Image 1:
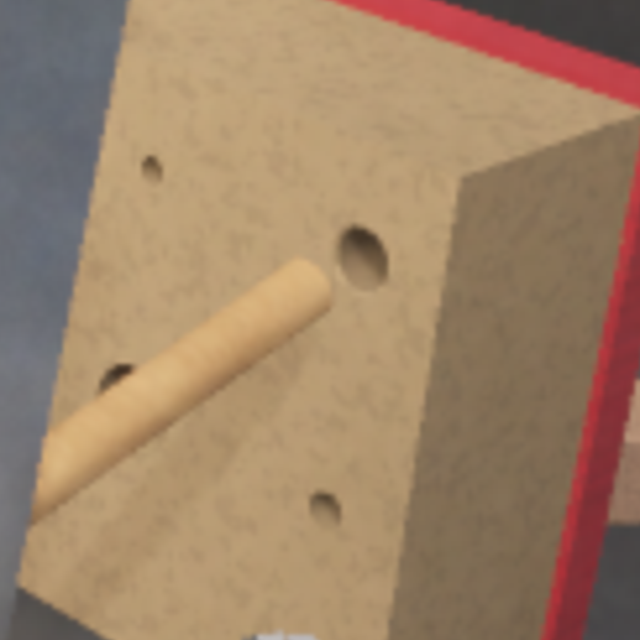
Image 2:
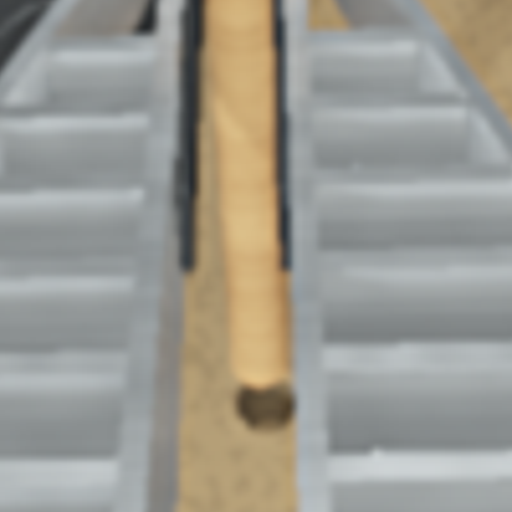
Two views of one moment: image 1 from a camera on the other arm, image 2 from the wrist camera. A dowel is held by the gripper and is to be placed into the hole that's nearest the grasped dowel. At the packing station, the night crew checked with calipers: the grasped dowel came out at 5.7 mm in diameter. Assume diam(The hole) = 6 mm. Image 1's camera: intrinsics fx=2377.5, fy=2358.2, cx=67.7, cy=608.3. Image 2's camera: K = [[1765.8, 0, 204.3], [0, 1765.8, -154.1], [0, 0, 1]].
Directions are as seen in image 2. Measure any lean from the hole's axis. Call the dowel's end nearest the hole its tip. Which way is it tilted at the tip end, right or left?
left

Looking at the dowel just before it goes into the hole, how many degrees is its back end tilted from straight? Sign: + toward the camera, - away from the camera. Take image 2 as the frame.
-15.9°

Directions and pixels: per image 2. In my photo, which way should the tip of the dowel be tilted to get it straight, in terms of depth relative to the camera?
Away from the camera

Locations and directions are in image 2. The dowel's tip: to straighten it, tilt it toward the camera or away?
Away, by 15.9°.
